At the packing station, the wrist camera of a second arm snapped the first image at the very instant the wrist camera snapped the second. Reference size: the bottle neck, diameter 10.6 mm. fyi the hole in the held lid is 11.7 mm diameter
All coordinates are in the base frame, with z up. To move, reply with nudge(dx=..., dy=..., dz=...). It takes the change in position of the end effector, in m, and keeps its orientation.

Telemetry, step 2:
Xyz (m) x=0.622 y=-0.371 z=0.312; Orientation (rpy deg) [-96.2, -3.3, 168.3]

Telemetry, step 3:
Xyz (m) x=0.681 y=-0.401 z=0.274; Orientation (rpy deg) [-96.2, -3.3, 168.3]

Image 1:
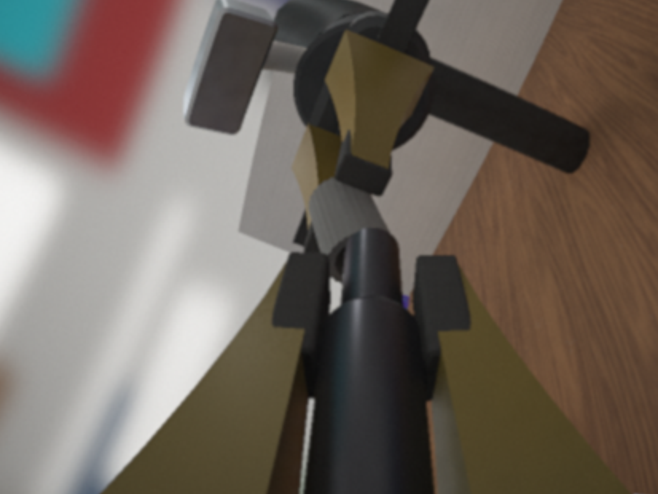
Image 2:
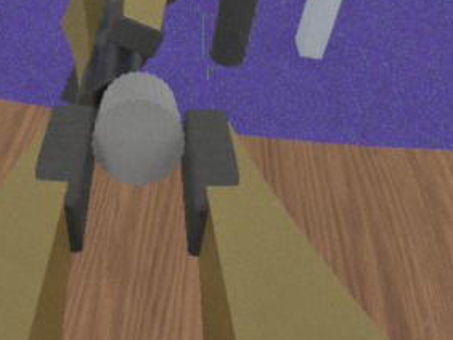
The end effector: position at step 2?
x=0.622 y=-0.371 z=0.312

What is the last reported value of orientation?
[-96.2, -3.3, 168.3]

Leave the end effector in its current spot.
nudge(dx=0.000, dy=0.000, dz=0.000)
